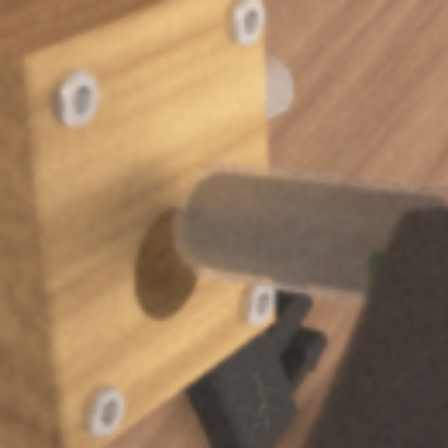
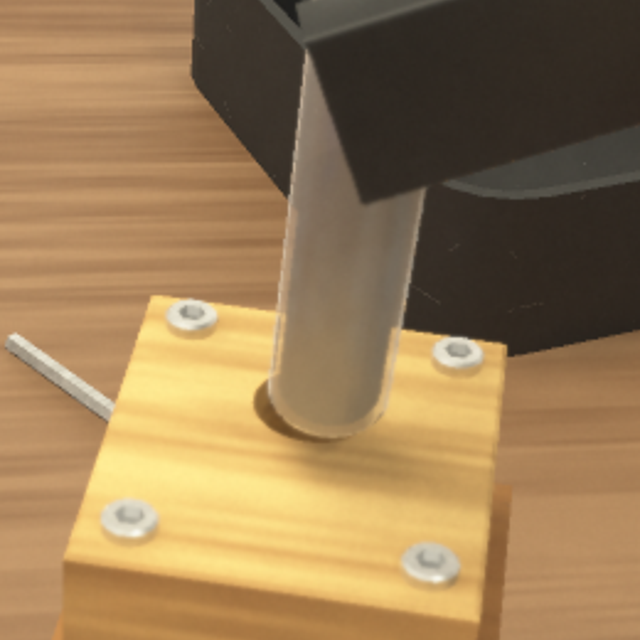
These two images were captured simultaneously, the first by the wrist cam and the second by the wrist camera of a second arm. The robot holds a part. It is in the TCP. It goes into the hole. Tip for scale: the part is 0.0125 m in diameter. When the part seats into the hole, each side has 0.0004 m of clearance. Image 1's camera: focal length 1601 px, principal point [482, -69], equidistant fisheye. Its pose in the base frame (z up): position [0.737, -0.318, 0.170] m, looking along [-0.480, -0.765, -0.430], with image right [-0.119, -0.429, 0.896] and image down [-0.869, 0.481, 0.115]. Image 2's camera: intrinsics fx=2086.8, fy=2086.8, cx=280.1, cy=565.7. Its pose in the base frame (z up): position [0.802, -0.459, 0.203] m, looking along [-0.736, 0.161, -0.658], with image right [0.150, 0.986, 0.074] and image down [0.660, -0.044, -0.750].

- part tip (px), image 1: [206, 218]
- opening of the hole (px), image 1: [169, 263]
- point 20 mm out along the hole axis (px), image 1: [320, 304]
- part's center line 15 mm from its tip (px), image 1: [320, 234]
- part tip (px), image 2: [327, 399]
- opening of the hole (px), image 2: [313, 405]
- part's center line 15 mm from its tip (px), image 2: [343, 287]
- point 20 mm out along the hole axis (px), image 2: [330, 247]
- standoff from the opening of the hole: 7 mm
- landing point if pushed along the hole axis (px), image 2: [321, 451]
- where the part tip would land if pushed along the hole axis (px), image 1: [155, 205]
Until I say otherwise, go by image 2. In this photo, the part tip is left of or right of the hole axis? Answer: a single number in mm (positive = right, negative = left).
1
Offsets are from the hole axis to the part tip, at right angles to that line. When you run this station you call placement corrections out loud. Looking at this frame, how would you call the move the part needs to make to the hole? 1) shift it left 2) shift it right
1
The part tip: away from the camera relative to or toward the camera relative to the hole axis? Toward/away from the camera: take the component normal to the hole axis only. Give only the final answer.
toward
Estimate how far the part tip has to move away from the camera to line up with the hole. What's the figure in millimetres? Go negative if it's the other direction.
8
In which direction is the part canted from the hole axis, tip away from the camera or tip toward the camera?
away
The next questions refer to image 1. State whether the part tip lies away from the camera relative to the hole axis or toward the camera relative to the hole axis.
toward
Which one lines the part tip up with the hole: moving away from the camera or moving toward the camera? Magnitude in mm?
away, 6 mm
